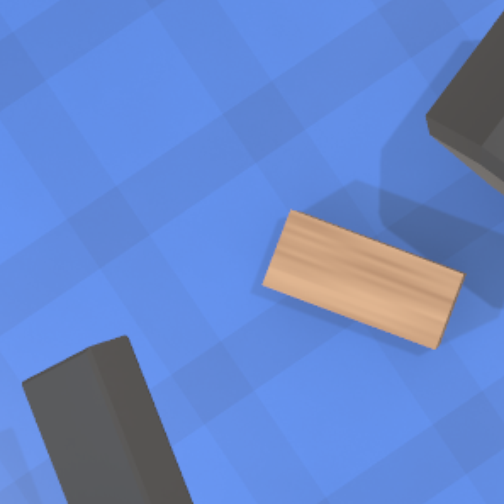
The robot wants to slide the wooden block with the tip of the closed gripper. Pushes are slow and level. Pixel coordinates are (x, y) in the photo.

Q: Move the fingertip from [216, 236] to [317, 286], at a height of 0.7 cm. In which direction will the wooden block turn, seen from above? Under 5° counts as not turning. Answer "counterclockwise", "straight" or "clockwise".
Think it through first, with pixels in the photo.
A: In the photo, it goes mostly right.
The center of mass is at [366, 279].
The push's line passes below the center of mass.
Pushing right, below the center of mass, turns it counterclockwise.
Answer: counterclockwise
